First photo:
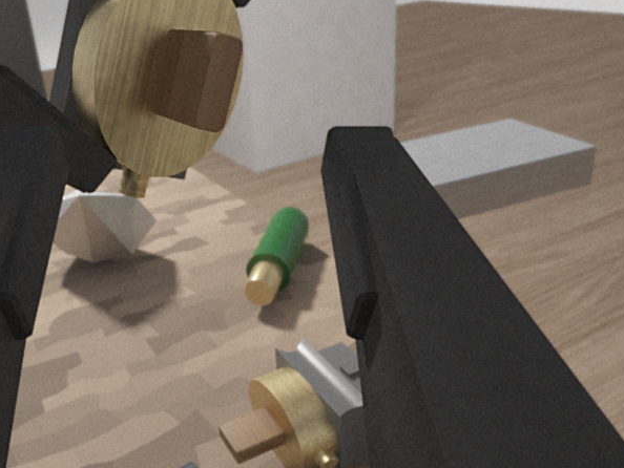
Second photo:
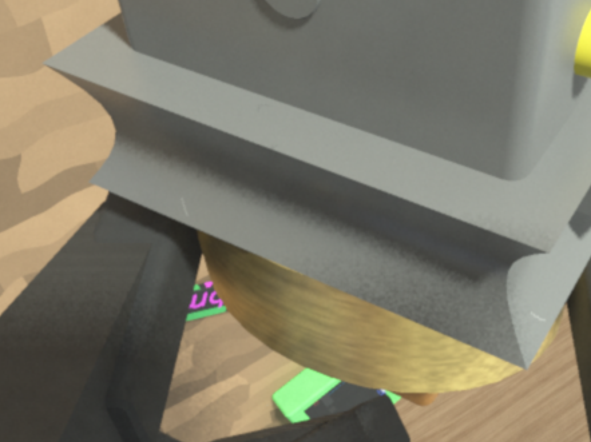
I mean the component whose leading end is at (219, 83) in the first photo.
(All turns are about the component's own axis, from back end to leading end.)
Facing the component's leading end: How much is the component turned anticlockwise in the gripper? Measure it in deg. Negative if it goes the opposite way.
29.0
